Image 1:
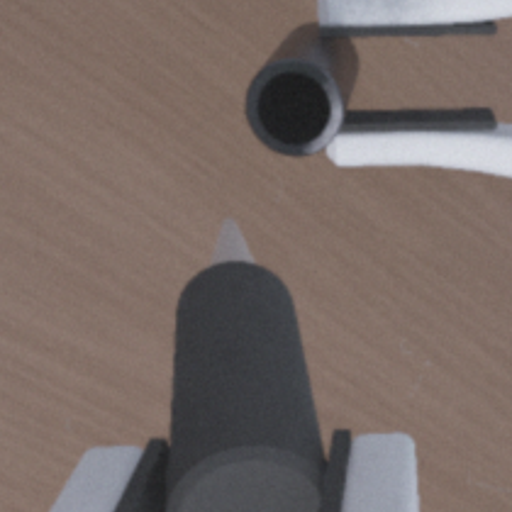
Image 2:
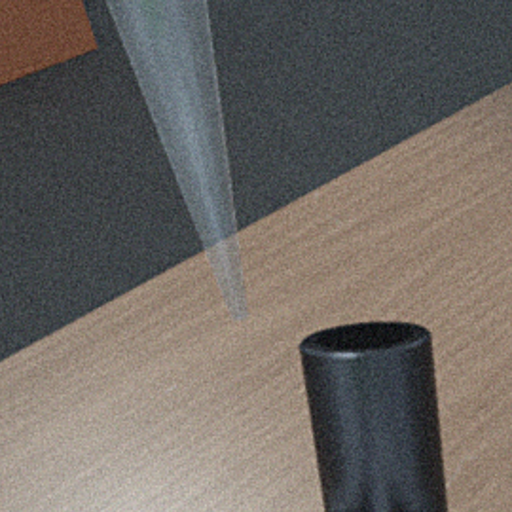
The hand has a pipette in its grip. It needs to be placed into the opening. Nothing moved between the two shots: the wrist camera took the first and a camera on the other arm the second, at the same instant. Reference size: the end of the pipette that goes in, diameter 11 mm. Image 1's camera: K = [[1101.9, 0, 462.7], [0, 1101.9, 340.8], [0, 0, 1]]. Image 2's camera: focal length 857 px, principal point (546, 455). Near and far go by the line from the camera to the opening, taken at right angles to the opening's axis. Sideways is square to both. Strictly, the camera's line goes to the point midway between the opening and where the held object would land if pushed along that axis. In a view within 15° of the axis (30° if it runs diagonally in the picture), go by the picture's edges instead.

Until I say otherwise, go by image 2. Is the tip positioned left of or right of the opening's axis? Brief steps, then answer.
Tip at (240, 317), opening at (365, 336)
Gap along the axis ≈ 0.4 mm
Pushed straight in, it lands at (240, 319)
Its miss has a component of 120.8 px left
Scale that way ≈ 7.8 px/mm
Offset = 120.8 / 7.8 = 15.5 mm
Final answer: Left
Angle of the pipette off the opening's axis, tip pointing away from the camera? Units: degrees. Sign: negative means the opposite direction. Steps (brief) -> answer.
If it were straight, the pipette would be seen about 78° from end-on
It's seen about 68° from end-on
Its tail end leans 78 - 68 = 10° toward the camera, so its tip points away from the camera
Final answer: 10
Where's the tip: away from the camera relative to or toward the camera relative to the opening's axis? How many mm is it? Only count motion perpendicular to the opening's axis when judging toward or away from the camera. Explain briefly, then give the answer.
Image 2: tip at (240, 317), opening at (365, 336)
Image 1: tip at (229, 224), opening at (294, 109)
Let g be the gap along the axis, d the offset away from image 2's camera, and s the offset to the right in image 2
s ≈ -15.5 mm
In image 2 it looks 4.2 mm out along the axis: 0.97 g + 0.24 d + 0.02 s = 4.2
In image 1 it looks -0.3 mm across the axis (right is positive): -0.68 d - 0.74 s = -0.3
Solving: g = 0.4 mm, d = 17.3 mm
Final answer: Away, 17.3 mm
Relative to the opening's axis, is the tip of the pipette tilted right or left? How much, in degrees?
Right, 3°
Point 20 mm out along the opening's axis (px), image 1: (278, 137)
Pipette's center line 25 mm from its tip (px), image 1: (233, 273)
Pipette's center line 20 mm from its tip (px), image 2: (202, 171)
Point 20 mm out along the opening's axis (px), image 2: (344, 169)
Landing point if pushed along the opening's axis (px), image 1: (229, 223)
